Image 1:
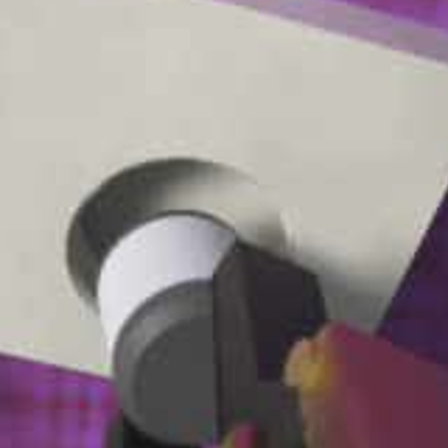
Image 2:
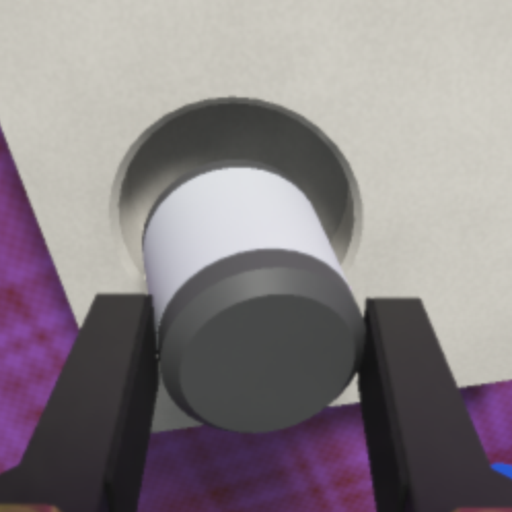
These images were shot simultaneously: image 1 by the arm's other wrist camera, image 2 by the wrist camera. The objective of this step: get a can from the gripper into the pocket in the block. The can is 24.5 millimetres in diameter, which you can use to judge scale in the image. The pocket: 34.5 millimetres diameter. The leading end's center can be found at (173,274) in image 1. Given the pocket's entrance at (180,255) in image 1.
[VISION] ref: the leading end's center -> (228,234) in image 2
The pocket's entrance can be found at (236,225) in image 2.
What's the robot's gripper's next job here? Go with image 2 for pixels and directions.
Tilt the can's tail end 11.4 deg left and 3.8 deg closer to the camera, pivoting on its leading end. Then guide it straight in.
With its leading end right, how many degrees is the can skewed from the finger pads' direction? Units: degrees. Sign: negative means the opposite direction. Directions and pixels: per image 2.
-11.1
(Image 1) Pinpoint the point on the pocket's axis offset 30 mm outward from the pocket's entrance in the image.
(180,385)
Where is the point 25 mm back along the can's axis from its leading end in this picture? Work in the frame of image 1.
(202,362)
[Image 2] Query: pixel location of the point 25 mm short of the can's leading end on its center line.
(261,345)
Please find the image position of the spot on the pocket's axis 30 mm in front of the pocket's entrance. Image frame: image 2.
(229,342)
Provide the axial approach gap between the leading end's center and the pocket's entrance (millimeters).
4 mm
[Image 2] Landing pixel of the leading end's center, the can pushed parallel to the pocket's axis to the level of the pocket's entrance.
(229,221)
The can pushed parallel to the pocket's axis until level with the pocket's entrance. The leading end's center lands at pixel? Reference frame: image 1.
(173,258)
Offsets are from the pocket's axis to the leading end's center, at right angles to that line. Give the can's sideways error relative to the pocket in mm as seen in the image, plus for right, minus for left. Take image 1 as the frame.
-1 mm
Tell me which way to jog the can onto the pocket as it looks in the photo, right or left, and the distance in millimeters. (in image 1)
Right, 1 millimeter
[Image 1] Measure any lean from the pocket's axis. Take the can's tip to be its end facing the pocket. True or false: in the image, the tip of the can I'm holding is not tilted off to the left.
False
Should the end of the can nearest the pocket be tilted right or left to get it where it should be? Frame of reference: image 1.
right
